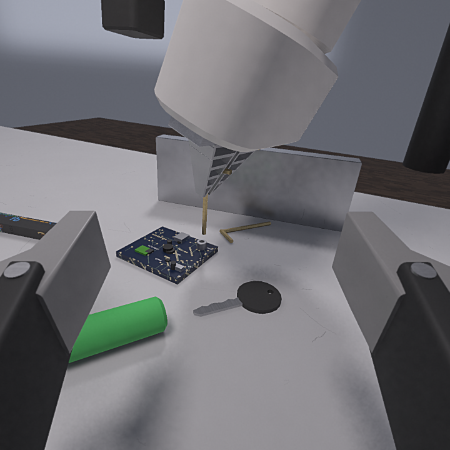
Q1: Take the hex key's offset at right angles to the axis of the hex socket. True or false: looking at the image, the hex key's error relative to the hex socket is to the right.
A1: True

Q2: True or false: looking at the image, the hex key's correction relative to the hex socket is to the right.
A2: False
